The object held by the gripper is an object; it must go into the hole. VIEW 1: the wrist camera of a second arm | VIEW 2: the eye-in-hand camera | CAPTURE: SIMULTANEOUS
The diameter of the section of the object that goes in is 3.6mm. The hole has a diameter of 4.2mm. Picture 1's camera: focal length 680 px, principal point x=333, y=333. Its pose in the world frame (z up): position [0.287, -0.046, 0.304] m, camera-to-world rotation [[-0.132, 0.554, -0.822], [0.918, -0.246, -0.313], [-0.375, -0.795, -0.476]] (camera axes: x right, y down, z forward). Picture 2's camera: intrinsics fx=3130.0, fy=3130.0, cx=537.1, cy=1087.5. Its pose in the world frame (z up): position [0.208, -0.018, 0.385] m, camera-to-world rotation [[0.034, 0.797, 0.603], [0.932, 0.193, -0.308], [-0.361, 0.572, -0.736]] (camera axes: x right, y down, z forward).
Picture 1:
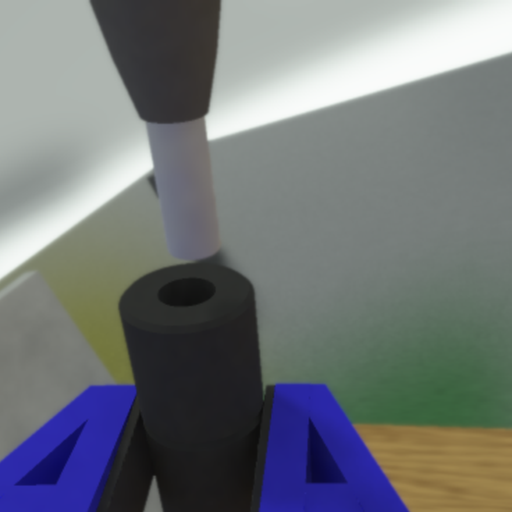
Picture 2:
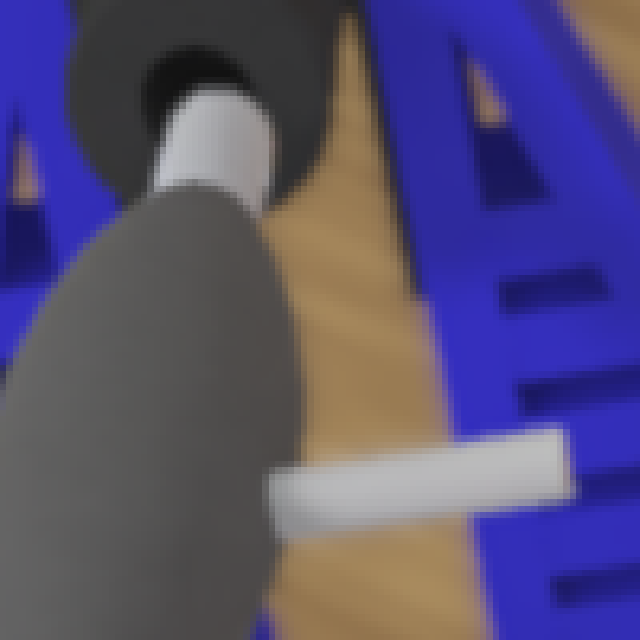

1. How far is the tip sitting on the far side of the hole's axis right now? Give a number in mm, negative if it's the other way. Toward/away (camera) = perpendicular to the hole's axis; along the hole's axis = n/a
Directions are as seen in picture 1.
0
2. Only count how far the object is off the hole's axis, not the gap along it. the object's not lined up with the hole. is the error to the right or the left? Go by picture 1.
to the right
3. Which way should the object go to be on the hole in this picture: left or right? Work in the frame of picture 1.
left
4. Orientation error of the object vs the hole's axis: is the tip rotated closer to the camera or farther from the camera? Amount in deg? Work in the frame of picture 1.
Closer, 0.3 deg
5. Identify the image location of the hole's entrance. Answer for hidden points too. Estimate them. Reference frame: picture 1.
x=186, y=291
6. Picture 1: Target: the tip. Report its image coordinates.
x=194, y=248
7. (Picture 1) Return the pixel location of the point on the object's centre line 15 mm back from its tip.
x=158, y=10
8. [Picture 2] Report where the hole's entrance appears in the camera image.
x=198, y=103
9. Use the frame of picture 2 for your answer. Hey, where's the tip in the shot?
x=221, y=141
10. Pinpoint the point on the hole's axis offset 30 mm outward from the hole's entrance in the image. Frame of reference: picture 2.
x=115, y=481
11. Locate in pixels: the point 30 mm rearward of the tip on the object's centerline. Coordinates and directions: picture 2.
x=126, y=541
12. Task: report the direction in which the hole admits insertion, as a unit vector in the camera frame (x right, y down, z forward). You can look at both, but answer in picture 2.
[-0.01, -0.60, 0.80]
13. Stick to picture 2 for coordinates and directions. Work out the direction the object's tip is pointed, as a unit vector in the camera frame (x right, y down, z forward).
[0.01, -0.60, 0.80]
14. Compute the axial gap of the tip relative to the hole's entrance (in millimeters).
4 mm
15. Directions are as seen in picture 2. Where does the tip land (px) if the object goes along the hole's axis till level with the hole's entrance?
x=228, y=105
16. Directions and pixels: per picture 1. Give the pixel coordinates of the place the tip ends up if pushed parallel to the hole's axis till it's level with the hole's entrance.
x=201, y=293
